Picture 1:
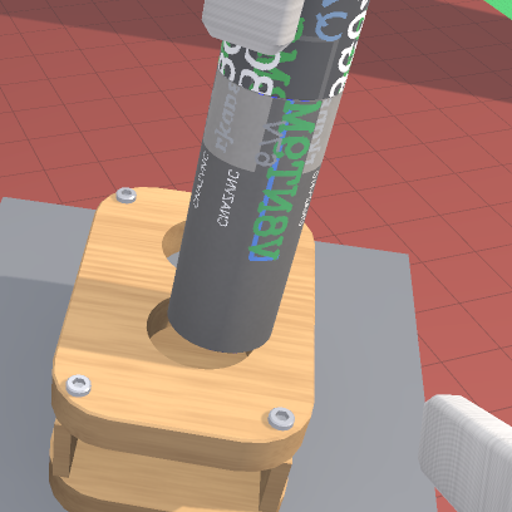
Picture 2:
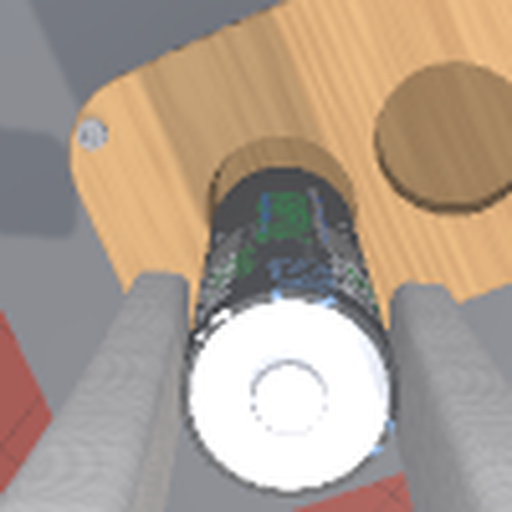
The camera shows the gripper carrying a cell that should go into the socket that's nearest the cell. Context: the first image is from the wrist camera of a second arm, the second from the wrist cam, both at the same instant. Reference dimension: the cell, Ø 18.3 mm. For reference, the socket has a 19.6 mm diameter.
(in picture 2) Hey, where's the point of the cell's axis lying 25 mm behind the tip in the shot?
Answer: (284, 282)
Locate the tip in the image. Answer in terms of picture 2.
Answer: (282, 235)
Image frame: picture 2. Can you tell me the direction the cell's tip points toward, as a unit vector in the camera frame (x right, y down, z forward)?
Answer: [0.06, -0.21, 0.98]
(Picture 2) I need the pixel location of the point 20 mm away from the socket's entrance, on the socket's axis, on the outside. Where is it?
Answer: (259, 245)
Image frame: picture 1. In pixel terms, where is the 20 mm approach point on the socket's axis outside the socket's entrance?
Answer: (218, 240)
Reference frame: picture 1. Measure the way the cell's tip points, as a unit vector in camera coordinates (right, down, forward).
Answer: [-0.10, 0.78, 0.62]
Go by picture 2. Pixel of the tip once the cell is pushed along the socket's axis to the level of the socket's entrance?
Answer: (285, 230)
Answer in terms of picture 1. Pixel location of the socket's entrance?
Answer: (201, 329)
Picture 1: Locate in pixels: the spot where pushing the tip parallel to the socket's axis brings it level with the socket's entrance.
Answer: (216, 334)
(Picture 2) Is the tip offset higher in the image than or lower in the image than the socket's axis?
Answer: lower
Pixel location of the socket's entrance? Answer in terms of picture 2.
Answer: (281, 210)
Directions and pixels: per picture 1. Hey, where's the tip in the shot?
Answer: (219, 322)
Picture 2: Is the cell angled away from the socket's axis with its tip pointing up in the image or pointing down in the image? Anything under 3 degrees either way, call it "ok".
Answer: ok
